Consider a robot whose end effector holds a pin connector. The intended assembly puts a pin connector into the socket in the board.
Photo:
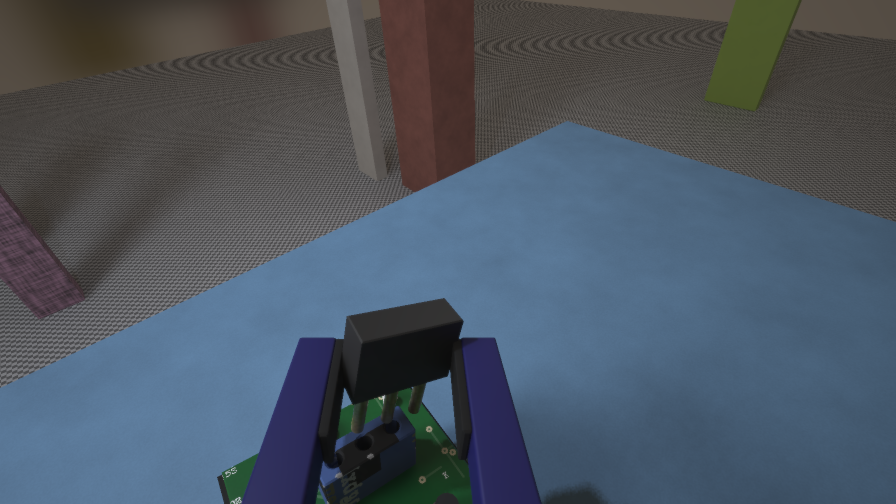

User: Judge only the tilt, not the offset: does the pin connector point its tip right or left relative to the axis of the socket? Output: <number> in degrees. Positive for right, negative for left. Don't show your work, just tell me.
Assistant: -11

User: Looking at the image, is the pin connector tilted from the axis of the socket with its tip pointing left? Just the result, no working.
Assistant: yes

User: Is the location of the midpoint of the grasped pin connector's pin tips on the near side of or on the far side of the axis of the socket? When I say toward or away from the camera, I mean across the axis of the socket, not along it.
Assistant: far side

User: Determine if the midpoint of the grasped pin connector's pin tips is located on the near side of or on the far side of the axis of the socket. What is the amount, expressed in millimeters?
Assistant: far side, 4.1 mm

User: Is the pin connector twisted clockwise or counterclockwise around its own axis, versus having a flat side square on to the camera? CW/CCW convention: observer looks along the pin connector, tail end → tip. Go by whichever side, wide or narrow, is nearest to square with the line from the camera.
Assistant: counterclockwise

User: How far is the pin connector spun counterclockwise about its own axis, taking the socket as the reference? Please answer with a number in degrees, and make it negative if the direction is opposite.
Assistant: -5

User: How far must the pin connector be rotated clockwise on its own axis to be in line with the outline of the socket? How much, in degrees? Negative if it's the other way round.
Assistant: -5

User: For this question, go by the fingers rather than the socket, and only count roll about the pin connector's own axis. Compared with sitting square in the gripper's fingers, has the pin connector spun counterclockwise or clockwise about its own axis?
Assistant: counterclockwise

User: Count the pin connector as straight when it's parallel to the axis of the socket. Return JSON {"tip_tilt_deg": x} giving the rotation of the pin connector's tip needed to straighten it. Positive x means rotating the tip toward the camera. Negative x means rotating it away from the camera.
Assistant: {"tip_tilt_deg": -3}

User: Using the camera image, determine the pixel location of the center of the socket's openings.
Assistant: (364, 441)

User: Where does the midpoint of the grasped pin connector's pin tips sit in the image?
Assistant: (386, 418)

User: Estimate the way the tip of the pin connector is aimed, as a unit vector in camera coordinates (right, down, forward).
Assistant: [-0.20, 0.86, 0.47]

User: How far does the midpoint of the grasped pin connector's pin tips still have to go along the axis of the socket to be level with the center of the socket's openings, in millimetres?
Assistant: 2.0 mm

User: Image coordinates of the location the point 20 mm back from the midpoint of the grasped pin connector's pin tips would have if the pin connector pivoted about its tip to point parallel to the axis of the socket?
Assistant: (382, 367)

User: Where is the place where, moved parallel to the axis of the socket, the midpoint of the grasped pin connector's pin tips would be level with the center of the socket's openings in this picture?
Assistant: (386, 422)

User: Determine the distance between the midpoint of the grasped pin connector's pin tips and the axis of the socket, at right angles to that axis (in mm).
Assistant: 7.4 mm

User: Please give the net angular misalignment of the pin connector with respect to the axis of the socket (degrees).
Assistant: 12°
